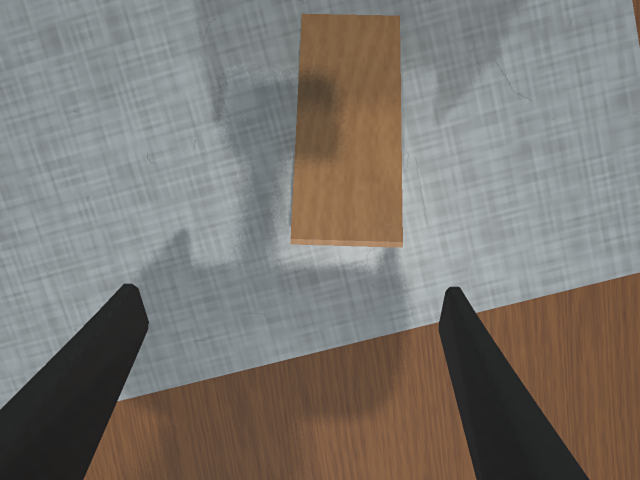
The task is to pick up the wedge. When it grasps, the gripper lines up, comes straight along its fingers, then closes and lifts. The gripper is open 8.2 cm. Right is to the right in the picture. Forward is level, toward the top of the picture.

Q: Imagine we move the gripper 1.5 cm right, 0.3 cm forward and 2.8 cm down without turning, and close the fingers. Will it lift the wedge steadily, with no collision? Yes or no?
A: No
